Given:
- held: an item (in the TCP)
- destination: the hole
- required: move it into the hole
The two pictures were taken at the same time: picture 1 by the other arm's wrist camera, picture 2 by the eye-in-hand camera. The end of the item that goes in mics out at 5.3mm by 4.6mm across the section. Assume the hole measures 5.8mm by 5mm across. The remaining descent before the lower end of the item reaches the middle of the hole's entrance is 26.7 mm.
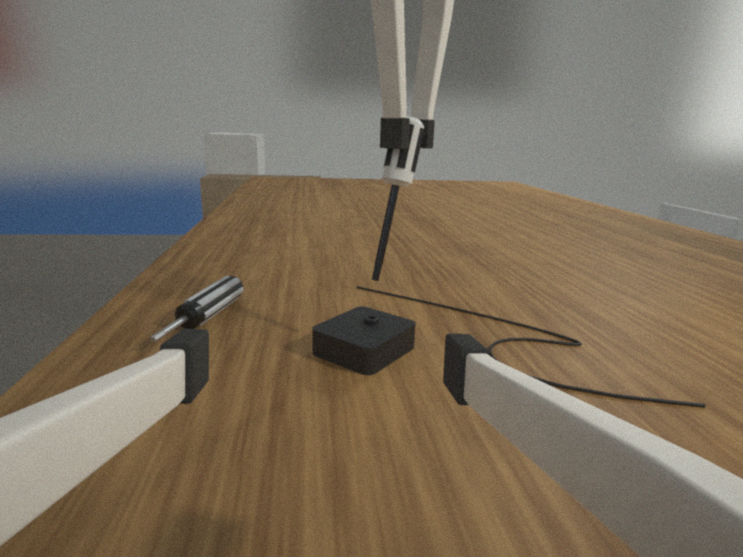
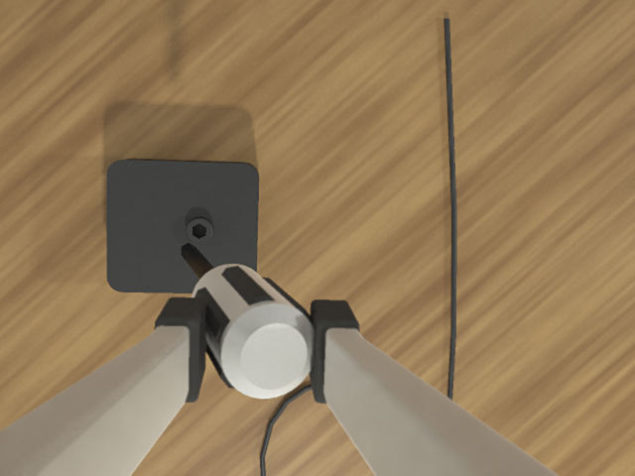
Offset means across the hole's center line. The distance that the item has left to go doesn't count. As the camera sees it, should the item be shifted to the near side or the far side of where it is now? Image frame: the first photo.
the far side
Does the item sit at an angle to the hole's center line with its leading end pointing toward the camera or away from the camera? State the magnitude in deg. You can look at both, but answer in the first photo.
toward, 11.4°
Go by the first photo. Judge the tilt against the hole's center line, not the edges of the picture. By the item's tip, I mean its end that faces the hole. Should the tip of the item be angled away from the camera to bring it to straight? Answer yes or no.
yes
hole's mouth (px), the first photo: [371, 317]
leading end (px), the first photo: [375, 280]
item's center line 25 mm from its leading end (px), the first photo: [383, 242]
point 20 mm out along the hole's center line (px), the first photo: [372, 288]
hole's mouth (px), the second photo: [199, 231]
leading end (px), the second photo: [187, 250]
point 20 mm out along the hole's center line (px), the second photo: [193, 239]
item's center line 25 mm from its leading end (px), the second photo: [201, 266]
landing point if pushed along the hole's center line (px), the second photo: [195, 238]
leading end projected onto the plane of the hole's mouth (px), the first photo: [373, 318]
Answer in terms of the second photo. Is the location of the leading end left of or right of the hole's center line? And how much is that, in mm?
left, 1.3 mm
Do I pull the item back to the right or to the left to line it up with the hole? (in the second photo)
right
